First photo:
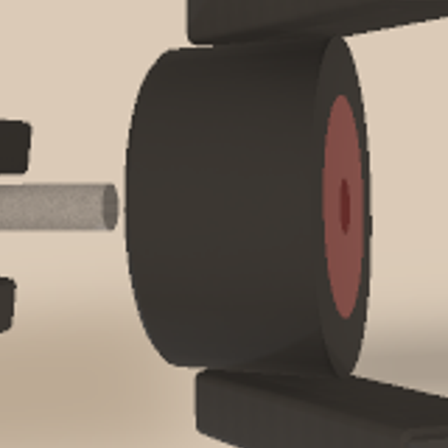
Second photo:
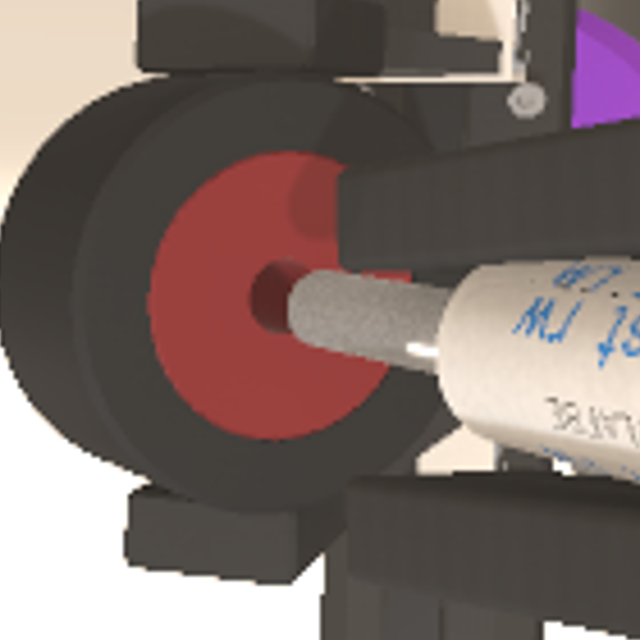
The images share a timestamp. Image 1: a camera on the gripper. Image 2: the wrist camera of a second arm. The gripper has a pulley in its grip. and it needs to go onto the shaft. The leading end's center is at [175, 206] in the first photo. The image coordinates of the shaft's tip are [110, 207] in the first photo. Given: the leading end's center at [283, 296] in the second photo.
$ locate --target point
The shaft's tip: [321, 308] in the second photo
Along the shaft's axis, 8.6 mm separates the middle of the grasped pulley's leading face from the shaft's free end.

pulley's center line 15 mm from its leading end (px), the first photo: [306, 206]
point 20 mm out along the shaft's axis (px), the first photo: [276, 206]
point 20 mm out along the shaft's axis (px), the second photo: [203, 285]
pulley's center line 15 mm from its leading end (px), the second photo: [200, 280]
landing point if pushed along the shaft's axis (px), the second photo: [339, 307]
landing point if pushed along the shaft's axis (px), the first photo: [106, 207]

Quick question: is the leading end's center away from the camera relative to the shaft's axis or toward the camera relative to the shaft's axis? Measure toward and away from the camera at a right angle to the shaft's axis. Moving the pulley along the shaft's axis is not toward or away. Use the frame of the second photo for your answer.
away

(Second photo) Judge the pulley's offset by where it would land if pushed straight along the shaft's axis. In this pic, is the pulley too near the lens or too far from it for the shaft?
Too far
